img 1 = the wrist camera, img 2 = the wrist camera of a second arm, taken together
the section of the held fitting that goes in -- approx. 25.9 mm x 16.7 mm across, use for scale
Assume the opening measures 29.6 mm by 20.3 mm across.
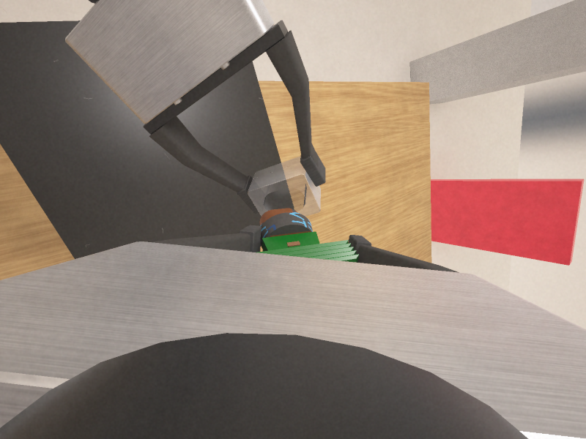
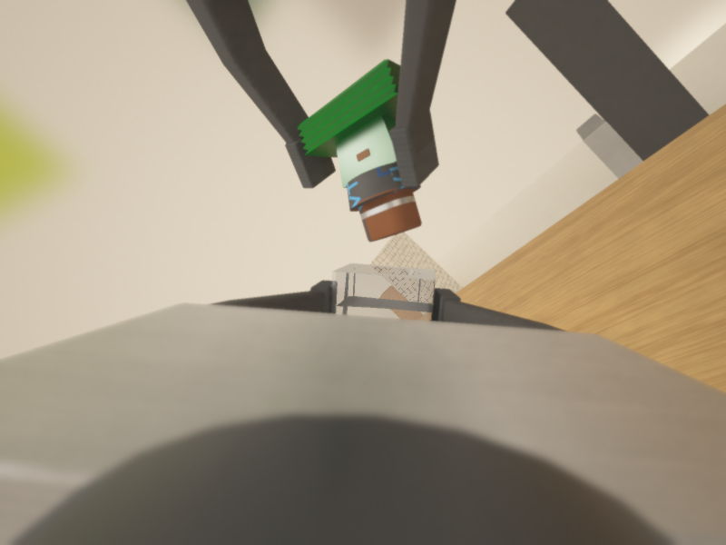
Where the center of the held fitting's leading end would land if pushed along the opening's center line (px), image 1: [282, 205]
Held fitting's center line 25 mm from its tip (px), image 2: [378, 178]
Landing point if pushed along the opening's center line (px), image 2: [392, 270]
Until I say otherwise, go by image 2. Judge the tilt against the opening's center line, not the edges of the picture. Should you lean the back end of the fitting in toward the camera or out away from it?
toward
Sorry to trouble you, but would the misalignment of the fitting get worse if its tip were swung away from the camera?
No
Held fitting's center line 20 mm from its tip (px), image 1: [286, 237]
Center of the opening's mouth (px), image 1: [284, 202]
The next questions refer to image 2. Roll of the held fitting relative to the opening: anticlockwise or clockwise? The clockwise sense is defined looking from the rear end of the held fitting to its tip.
Clockwise
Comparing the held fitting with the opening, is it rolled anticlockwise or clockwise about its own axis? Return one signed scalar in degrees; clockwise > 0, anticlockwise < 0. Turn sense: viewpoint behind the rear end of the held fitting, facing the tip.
25.7
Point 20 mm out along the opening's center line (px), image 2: [390, 224]
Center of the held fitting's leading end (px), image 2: [394, 234]
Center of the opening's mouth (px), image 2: [387, 270]
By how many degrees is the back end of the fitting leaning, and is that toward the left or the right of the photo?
20.4°, toward the left.
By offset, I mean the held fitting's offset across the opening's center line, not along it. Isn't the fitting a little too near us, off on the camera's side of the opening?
No
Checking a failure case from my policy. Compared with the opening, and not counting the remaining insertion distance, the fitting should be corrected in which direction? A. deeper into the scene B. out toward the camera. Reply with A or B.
B
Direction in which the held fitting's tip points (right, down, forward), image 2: [0.29, 0.95, 0.07]
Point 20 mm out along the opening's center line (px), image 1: [280, 221]
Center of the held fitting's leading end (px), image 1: [279, 219]
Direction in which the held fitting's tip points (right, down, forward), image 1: [-0.26, -0.54, 0.80]
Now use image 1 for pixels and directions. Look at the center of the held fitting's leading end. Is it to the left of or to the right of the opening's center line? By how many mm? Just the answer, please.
0.7 mm left
